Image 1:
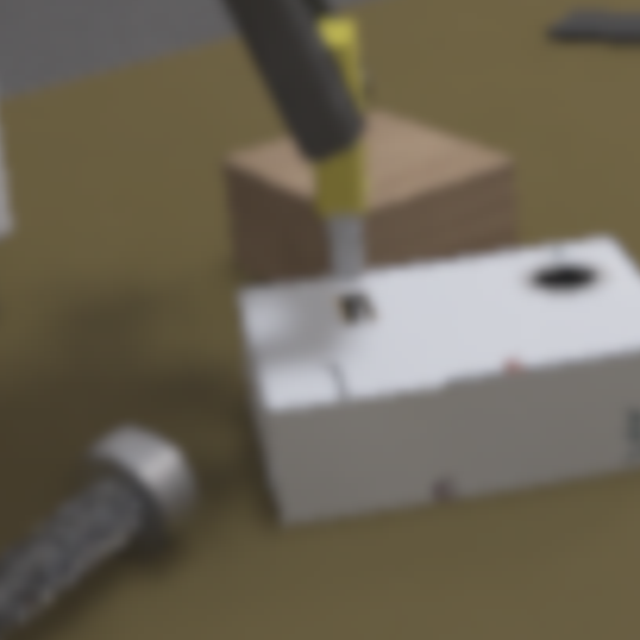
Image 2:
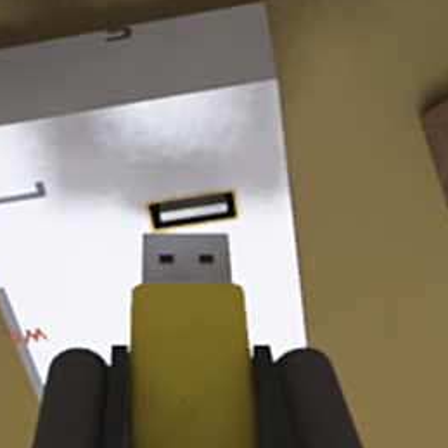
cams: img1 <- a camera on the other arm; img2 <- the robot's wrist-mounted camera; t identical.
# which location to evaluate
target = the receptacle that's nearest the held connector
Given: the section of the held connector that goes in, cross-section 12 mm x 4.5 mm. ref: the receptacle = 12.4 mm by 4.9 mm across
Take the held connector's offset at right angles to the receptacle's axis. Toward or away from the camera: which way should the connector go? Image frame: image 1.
Away from the camera
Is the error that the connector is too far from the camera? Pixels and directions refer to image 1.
No
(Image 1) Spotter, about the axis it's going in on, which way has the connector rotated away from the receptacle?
Clockwise
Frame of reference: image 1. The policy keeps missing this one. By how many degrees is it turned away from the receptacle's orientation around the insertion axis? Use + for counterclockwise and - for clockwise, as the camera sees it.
-11°
